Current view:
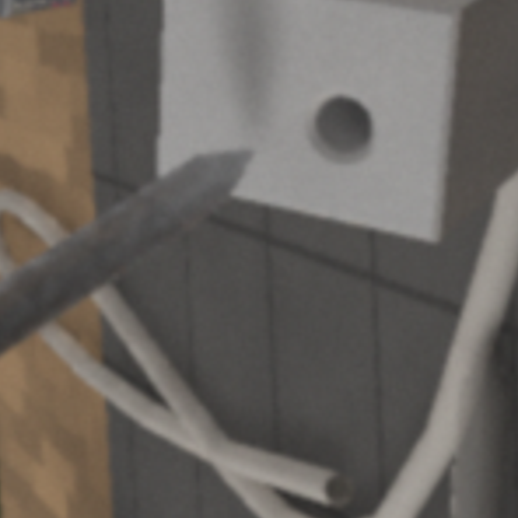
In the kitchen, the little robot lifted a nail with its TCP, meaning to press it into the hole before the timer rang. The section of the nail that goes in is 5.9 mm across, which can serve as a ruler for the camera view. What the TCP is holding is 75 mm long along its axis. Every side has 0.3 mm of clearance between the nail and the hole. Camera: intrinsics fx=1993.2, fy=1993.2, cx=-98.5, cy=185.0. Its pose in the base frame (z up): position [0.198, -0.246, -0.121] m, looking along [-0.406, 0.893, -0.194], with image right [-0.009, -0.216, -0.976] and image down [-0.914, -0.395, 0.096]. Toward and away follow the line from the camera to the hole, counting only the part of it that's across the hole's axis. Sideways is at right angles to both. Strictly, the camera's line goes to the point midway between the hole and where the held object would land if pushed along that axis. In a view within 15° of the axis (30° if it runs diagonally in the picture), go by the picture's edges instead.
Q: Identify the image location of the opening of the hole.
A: [340, 127]
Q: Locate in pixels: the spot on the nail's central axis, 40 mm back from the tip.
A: [32, 296]
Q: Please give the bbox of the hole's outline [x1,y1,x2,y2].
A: [311, 97, 370, 157]
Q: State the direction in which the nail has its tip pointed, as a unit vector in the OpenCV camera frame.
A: [0.63, -0.35, 0.69]
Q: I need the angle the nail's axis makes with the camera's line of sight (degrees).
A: 37°
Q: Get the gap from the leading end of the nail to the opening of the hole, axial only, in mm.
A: 1.1 mm
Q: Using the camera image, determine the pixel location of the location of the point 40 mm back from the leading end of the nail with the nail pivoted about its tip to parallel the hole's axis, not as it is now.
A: [57, 282]
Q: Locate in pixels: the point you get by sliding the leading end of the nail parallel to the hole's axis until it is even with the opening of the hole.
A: [256, 148]
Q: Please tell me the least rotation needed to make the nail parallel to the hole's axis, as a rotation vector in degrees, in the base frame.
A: [4, 2, 2]
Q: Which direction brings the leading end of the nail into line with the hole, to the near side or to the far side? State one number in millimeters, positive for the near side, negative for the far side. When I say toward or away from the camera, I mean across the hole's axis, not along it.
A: 9.9
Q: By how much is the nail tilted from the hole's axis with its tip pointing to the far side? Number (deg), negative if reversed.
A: -5
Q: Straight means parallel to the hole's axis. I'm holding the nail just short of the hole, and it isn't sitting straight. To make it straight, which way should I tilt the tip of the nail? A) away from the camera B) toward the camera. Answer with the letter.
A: A
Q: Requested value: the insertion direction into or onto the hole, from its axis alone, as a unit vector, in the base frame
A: [-0.02, 0.67, -0.74]
